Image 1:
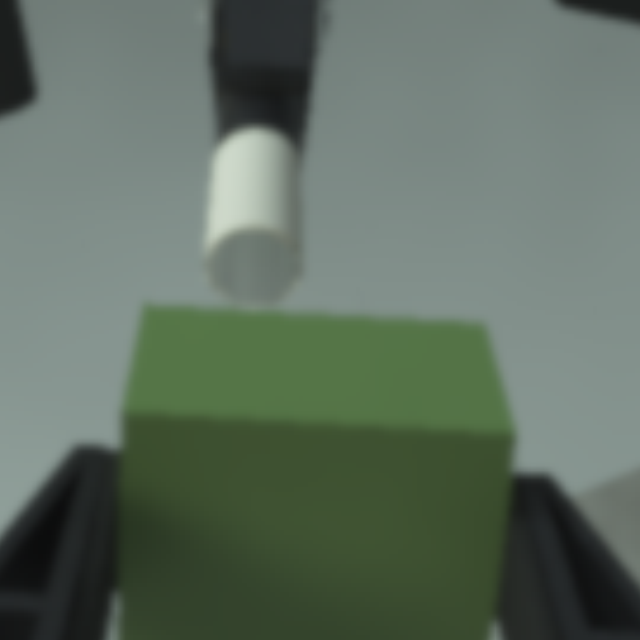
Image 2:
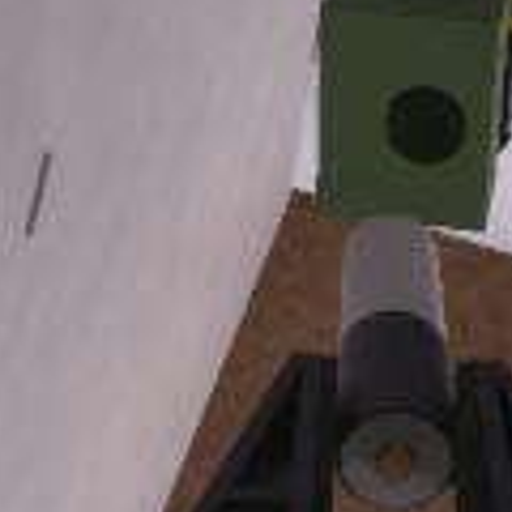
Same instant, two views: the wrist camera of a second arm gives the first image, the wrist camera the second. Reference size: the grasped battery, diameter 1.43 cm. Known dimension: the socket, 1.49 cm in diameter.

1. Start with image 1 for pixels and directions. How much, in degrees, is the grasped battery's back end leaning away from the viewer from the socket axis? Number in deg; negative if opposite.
-10
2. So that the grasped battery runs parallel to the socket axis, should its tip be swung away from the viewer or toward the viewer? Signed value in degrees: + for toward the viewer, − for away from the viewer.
+10
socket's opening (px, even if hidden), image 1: [305, 401]
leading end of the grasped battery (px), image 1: [254, 268]
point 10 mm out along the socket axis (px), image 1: [304, 360]
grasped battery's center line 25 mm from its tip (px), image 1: [257, 178]
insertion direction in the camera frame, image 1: [-0.04, 0.33, -0.94]
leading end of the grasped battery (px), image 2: [390, 255]
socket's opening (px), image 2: [425, 126]
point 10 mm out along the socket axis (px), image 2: [417, 147]
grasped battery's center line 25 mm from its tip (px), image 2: [392, 344]
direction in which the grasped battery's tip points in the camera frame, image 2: [0.03, -0.35, 0.94]
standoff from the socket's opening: 37.0 mm
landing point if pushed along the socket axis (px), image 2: [422, 161]
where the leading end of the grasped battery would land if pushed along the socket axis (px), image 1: [247, 399]
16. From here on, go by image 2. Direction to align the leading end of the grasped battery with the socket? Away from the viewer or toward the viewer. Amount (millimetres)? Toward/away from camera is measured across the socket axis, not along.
toward, 6.7 mm
